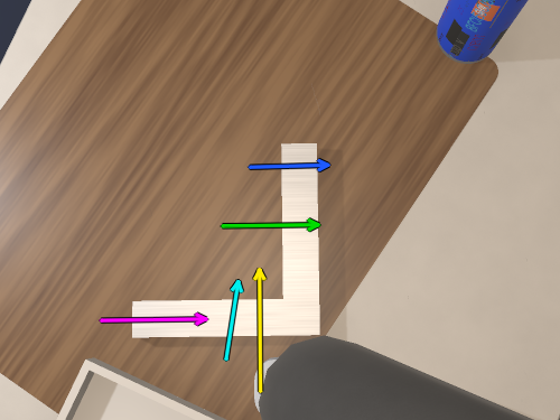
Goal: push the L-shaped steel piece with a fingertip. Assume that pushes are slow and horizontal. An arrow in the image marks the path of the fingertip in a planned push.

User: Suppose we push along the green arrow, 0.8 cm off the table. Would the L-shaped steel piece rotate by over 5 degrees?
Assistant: Yes
